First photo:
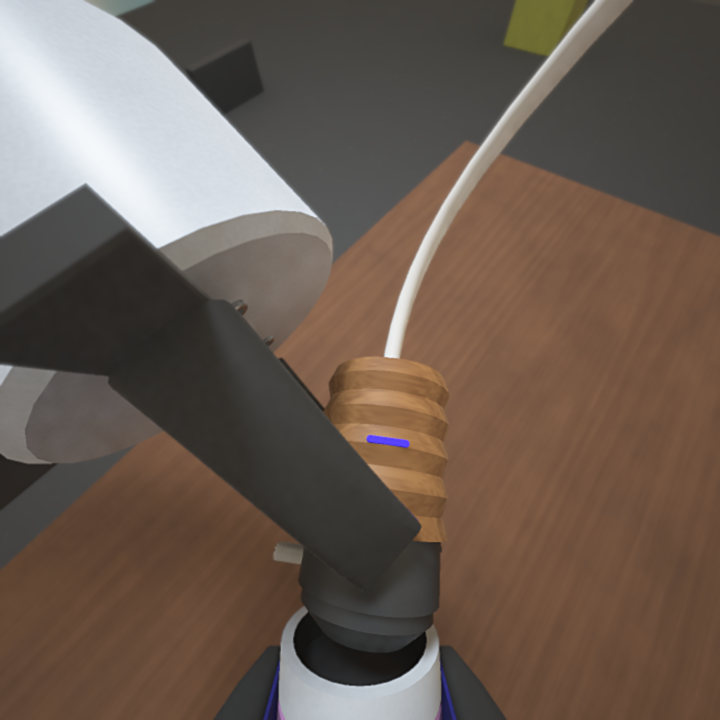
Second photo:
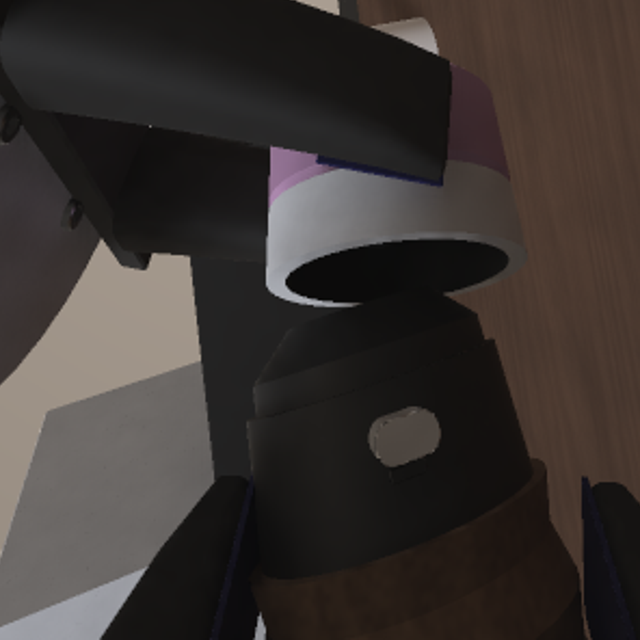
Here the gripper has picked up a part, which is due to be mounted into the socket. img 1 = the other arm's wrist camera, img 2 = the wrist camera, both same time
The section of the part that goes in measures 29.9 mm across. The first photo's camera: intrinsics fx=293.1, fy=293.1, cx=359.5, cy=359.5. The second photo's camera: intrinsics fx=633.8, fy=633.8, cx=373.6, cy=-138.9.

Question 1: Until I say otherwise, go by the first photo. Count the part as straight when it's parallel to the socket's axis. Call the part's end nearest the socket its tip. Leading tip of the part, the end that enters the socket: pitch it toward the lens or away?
Away
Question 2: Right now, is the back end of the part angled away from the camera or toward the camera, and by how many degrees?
Away from the camera, 11 degrees
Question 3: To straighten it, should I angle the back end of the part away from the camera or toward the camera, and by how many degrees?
Toward the camera, 11 degrees
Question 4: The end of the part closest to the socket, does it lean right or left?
It leans left.
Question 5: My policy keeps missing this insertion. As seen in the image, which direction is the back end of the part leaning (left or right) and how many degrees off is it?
Right, 8 degrees
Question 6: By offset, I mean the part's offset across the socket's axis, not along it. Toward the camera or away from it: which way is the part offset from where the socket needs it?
Toward
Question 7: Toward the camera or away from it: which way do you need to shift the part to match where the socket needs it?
Away
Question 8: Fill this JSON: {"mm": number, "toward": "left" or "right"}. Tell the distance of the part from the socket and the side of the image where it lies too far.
{"mm": 1, "toward": "right"}
